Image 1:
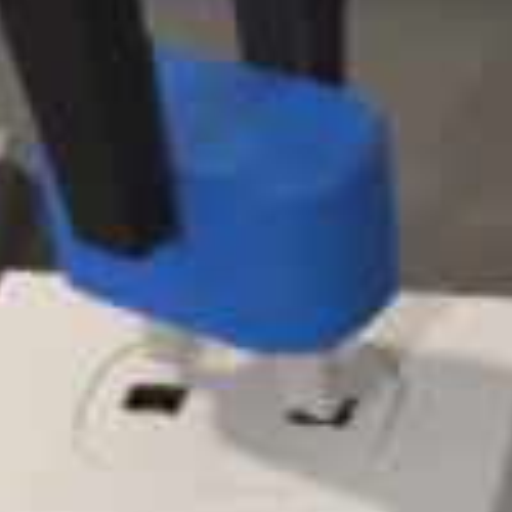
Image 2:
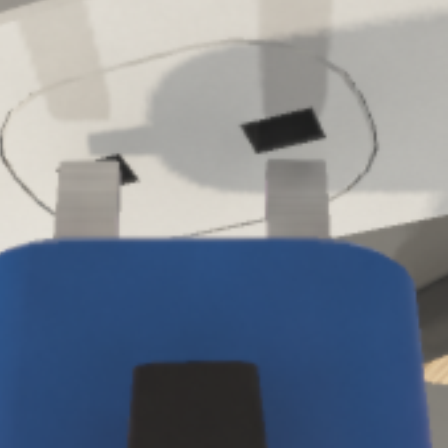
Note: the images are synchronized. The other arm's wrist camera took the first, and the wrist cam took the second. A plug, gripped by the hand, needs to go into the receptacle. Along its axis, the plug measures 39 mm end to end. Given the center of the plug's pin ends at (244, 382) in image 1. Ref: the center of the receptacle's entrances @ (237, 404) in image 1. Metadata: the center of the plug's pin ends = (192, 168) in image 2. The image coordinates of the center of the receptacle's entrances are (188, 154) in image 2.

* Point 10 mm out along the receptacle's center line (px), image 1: (227, 341)
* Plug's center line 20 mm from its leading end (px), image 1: (224, 250)
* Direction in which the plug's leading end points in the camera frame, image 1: [0.14, 0.82, 0.56]
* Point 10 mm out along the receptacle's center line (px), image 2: (187, 231)
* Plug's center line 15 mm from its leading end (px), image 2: (191, 289)
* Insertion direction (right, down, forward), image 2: [0.00, -0.89, 0.47]
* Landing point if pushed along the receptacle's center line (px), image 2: (192, 147)
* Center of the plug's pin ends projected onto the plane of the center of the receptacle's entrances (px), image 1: (246, 400)
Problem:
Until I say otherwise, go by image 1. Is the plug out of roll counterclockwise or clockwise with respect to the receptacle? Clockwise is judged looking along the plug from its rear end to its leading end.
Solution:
Clockwise
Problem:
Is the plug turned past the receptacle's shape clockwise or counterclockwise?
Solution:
clockwise
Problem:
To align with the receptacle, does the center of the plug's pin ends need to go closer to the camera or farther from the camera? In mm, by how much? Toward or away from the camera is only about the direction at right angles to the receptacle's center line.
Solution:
0.5 mm closer
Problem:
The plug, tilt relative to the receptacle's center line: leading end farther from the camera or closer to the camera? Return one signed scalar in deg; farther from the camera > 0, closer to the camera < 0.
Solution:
-1
